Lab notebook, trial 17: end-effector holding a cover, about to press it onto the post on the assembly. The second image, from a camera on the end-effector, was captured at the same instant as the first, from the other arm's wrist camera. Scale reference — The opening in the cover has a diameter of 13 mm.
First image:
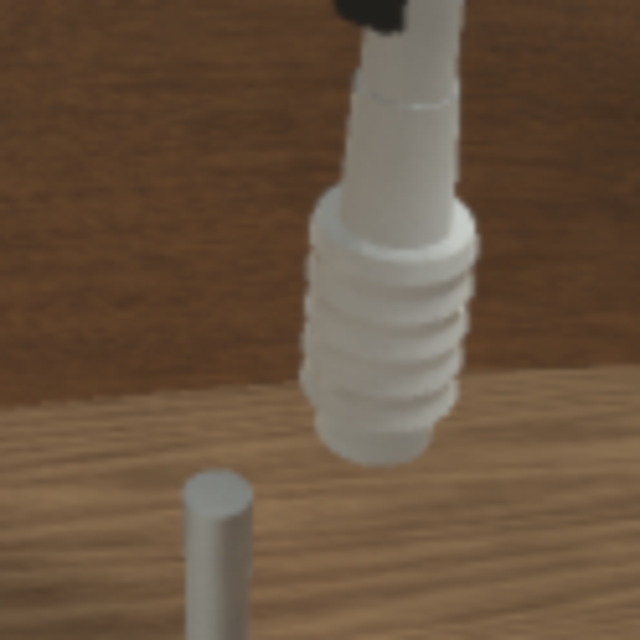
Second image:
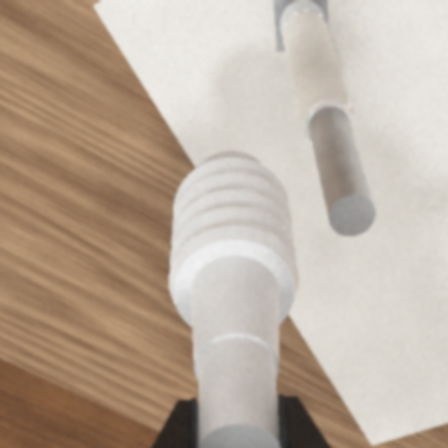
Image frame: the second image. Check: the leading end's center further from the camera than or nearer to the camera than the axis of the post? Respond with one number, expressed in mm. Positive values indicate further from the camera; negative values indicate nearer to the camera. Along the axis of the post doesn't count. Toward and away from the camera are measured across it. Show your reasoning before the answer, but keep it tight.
The second image: leading end at (231, 190), post at (352, 216)
The first image: leading end at (373, 428), post at (217, 493)
Let g be the gap along the axis, d the offset away from the second image's camera, and s the offset to the right in the second image
s ≈ -28.4 mm
In the second image it looks -14.2 mm out along the axis: 0.52 g + 0.85 d + 0.1 s = -14.2
In the first image it looks 27.7 mm across the axis (right is positive): -0.83 d - 0.56 s = 27.7
Solving: g = 1.4 mm, d = -14.2 mm
So: -14.2
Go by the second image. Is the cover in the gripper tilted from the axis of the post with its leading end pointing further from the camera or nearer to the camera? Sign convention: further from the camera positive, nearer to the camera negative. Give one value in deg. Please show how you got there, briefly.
If it were straight, the cover would be seen about 29° from end-on
It's seen about 28° from end-on
Its rear end leans 29 - 28 = 1° nearer to the camera, so its leading end points further from the camera
So: 1
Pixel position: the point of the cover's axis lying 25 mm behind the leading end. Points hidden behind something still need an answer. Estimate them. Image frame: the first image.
(385, 314)
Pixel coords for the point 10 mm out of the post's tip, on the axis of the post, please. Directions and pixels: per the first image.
(217, 449)
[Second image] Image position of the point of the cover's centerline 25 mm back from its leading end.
(232, 244)
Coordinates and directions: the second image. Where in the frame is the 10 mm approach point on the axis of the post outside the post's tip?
(357, 237)
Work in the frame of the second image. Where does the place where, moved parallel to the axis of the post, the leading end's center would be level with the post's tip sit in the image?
(231, 187)
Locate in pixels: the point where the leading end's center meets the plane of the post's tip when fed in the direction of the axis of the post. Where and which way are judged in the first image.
(372, 434)
